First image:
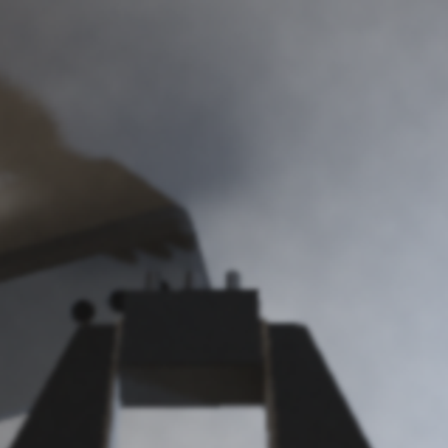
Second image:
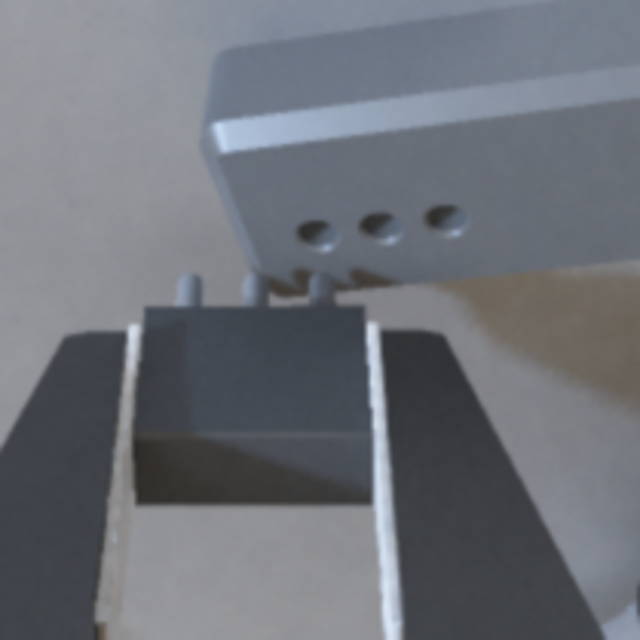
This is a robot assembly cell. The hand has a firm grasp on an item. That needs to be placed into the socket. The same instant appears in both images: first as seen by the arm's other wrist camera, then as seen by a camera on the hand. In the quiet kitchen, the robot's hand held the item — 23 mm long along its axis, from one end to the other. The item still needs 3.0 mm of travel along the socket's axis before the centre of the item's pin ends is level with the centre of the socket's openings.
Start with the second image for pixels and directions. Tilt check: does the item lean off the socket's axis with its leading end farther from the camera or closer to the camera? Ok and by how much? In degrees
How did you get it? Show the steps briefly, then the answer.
Leading end at (256, 283)
20 mm back along its center line: (253, 445)
If it were straight, that would be at (230, 504)
The difference has a component of 50.2 px closer to the camera
At about 8.7 px/mm, that's 50.2 / 8.7 = 5.8 mm
Its tail end leans asin(5.8 / 20) = 17° that way, so its leading end points farther from the camera
=> Farther, 17°

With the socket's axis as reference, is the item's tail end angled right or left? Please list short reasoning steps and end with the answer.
Leading end at (256, 283)
20 mm back along its center line: (253, 445)
If it were straight, that would be at (230, 504)
The difference has a component of 19.4 px right
At about 14.48 px/mm, that's 19.4 / 14.48 = 1.3 mm
Its tail end leans asin(1.3 / 20) = 4° that way, so its leading end points left
=> Right

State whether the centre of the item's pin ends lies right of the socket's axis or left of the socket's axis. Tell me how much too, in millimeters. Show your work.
Leading end at (256, 283), socket at (381, 228)
Gap along the axis ≈ 3.0 mm
Pushed straight in, it lands at (260, 254)
Its miss has a component of 118.6 px left
Scale that way ≈ 12.86 px/mm
Offset = 118.6 / 12.86 = 9.2 mm
=> Left, 9.2 mm

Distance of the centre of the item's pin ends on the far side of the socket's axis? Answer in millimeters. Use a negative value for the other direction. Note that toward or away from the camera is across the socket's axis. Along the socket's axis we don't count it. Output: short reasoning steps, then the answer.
The second image: leading end at (256, 283), socket at (381, 228)
The first image: leading end at (193, 276), socket at (119, 300)
Let g be the gap along the axis, d the offset away from the second image's camera, and s the offset to the right in the second image
s ≈ -9.2 mm
In the second image it looks 4.9 mm out along the axis: 0.74 g + 0.67 d + 0.03 s = 4.9
In the first image it looks -2.5 mm out along the axis: 0.28 g - 0.96 d - 0.08 s = -2.5
Solving: g = 3.1 mm, d = 4.3 mm
=> +4.3

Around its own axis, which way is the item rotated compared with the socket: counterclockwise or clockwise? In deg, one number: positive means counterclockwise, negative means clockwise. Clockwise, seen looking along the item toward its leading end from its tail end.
-14

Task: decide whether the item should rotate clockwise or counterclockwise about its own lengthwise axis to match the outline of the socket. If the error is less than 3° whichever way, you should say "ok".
Counterclockwise
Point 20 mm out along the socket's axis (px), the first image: (122, 351)
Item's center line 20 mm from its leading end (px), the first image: (191, 371)
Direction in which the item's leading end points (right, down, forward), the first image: [0.03, -0.37, 0.93]
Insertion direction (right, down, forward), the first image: [-0.05, -0.09, 0.99]
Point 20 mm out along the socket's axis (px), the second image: (368, 444)
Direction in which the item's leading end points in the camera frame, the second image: [0.03, -0.37, 0.93]
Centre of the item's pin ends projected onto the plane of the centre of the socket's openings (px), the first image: (191, 270)

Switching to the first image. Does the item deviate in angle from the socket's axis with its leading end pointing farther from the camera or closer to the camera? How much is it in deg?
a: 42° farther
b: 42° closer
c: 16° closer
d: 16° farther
c

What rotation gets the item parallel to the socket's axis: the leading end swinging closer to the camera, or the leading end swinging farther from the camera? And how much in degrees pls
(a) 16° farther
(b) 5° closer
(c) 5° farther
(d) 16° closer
a

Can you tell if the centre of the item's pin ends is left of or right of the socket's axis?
Right
